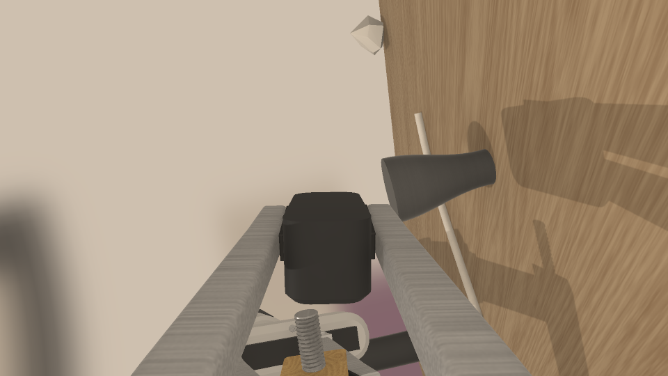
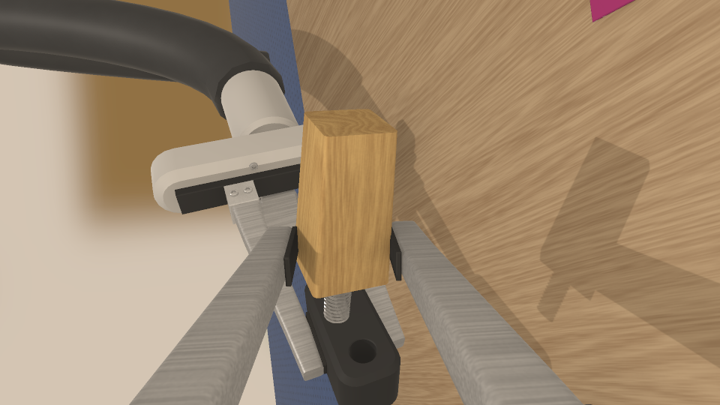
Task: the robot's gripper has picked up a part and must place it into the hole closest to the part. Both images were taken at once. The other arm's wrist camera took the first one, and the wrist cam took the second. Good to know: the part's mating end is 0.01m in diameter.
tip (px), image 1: (305, 313)
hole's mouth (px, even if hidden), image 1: (326, 258)
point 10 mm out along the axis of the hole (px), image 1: (327, 282)
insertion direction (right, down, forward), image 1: [-0.01, -0.99, -0.14]
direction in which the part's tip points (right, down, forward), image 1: [-0.14, -0.99, -0.04]
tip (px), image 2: (336, 314)
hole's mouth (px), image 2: (363, 350)
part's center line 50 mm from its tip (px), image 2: (344, 197)
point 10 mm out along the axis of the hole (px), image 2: (362, 335)
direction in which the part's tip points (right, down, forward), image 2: [-0.08, 0.87, 0.49]
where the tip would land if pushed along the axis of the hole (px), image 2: (338, 348)
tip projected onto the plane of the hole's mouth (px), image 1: (304, 262)
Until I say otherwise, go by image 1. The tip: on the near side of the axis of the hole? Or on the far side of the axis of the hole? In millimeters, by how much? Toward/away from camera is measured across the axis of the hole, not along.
near side, 4.5 mm
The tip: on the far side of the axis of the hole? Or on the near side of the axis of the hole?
near side
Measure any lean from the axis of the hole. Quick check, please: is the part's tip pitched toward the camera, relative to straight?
No
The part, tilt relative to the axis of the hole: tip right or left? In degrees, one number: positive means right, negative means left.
-7.3
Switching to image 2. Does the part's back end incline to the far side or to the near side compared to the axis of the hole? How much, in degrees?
far side, 7.9°
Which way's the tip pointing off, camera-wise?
Toward the camera.
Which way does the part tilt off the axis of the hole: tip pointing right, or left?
left
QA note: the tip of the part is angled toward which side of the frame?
Left
